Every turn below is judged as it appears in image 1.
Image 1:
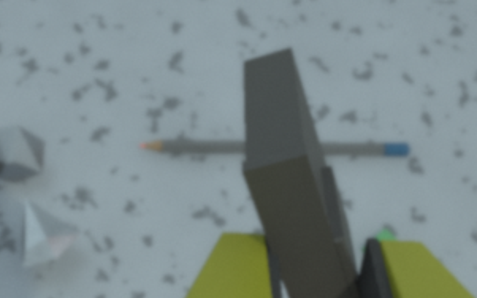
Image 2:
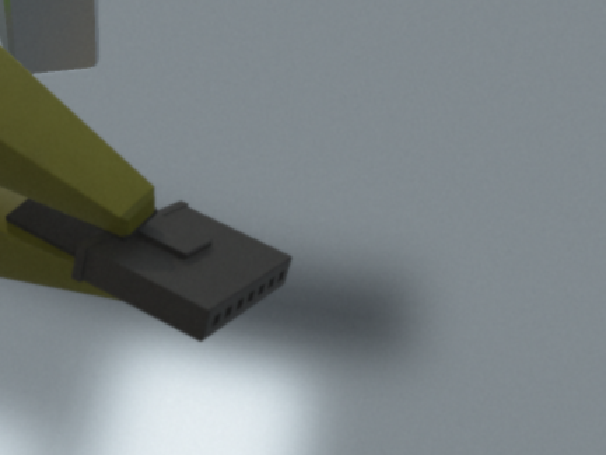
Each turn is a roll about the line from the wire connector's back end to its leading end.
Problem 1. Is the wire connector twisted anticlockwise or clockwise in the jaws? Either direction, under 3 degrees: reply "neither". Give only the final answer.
Anticlockwise
